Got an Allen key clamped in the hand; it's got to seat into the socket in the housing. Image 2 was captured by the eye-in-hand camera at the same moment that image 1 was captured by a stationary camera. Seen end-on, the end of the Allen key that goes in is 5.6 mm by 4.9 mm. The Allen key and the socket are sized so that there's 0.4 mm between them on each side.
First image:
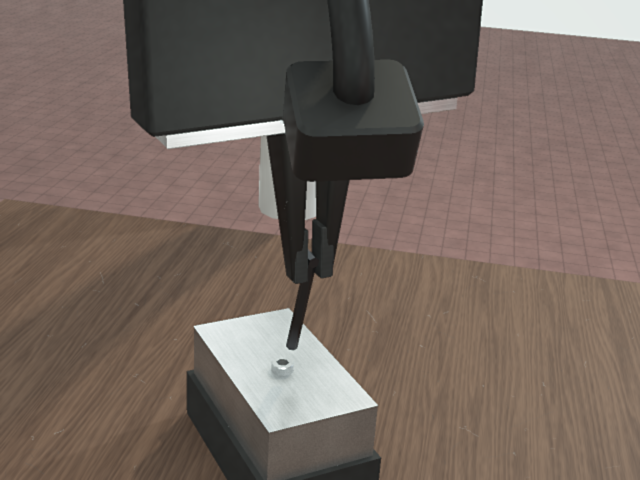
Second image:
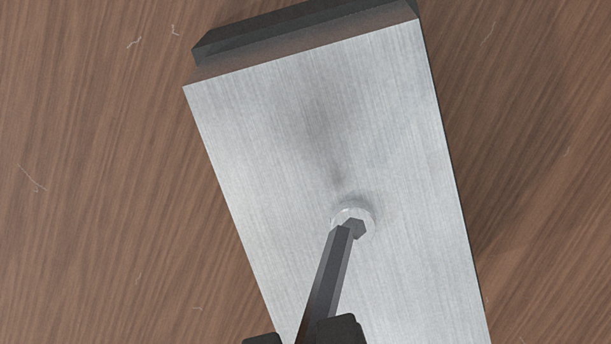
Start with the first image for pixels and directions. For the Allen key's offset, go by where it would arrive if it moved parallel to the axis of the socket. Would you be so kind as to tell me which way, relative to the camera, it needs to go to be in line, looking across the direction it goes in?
Away from the camera

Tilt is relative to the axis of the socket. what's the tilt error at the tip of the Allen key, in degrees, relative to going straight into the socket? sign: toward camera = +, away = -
+1.9°
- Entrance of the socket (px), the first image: x=282, y=362
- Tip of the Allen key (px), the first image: x=291, y=347
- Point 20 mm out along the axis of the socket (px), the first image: x=284, y=325
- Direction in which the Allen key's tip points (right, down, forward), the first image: [-0.21, 0.90, 0.38]
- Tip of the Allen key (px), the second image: x=341, y=235
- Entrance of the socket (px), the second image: x=353, y=228
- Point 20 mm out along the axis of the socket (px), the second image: x=357, y=274
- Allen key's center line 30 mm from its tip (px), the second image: x=318, y=317
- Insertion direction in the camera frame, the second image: [0.03, -0.40, 0.92]
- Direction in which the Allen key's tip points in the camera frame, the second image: [0.19, -0.40, 0.90]
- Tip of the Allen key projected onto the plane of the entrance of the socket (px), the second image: x=340, y=213
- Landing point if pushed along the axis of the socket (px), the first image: x=290, y=366
